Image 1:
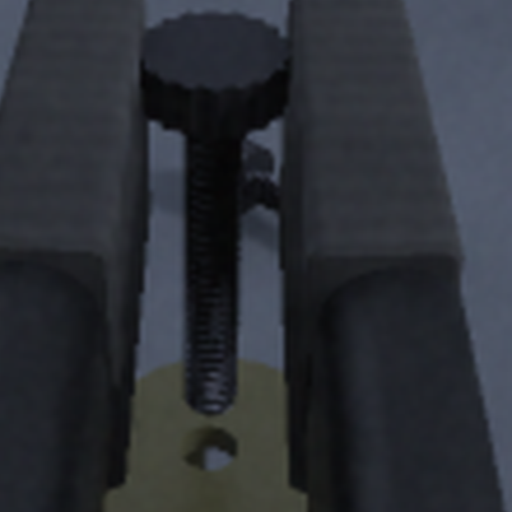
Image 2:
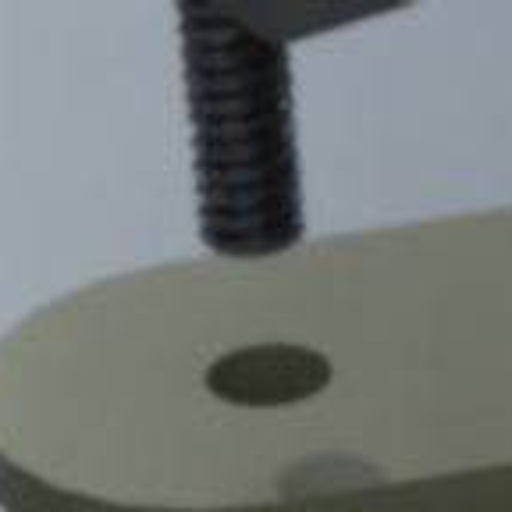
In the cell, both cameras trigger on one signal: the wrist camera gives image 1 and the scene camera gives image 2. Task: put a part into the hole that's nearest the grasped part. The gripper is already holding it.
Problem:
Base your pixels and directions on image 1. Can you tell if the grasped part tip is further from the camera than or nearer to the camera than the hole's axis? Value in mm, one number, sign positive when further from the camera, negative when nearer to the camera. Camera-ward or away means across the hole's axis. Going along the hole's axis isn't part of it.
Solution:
0

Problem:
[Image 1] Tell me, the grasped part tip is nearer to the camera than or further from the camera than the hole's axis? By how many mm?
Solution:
0 mm

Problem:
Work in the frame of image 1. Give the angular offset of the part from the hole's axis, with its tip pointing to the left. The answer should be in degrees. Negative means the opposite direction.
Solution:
0
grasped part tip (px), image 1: [210, 398]
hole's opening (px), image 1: [208, 447]
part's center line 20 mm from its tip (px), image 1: [212, 241]
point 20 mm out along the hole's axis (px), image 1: [210, 303]
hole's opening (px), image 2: [268, 375]
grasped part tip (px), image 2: [252, 233]
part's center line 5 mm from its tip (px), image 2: [243, 134]
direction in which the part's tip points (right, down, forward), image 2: [0.01, 0.80, 0.61]
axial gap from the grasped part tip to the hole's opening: 7 mm
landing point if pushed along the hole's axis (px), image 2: [265, 374]
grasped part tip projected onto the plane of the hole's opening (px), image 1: [209, 447]
